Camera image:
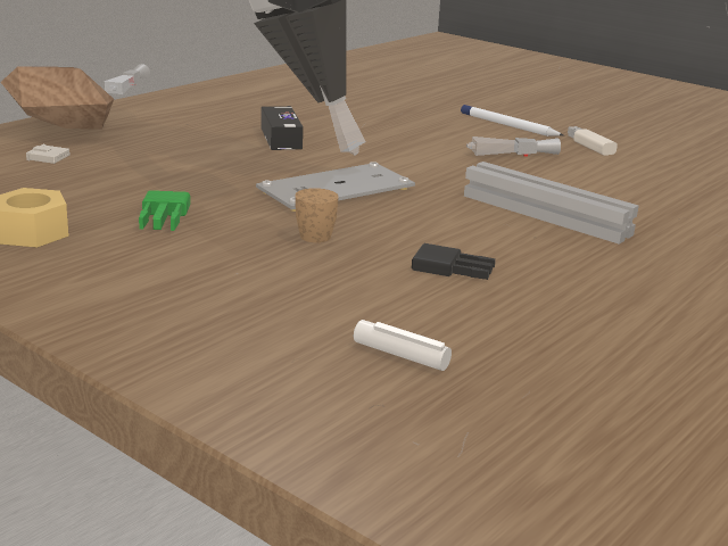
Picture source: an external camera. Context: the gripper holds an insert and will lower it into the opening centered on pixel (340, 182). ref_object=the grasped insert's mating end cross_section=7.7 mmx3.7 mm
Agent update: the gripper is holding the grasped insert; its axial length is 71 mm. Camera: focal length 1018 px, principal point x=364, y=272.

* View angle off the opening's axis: 70°
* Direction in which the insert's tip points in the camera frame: [0.35, 0.87, 0.34]
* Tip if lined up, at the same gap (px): x=340, y=166
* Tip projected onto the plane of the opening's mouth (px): x=355, y=169
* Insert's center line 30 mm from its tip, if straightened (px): x=358, y=111
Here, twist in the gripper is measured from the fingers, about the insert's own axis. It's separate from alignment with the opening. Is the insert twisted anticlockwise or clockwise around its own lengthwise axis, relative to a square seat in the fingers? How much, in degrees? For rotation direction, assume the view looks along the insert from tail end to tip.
Can't tell exactly from this view: somewhere between 3° clockwise and 45° anticlockwise. I'd look again from closer, or from another side.
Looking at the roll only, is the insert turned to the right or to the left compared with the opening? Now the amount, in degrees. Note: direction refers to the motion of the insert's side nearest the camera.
Hard to tell from this view: somewhere between 15° left and 33° right. A closer look or another angle would help.
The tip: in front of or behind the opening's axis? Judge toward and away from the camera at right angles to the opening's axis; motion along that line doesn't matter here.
Behind
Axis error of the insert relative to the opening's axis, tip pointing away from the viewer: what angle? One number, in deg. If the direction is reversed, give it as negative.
-4
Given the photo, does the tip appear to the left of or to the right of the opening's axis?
Right
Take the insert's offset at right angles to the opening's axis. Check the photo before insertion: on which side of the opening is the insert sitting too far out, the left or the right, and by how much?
The right, 10 mm
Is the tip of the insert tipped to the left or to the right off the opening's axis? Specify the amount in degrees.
Right, 23°
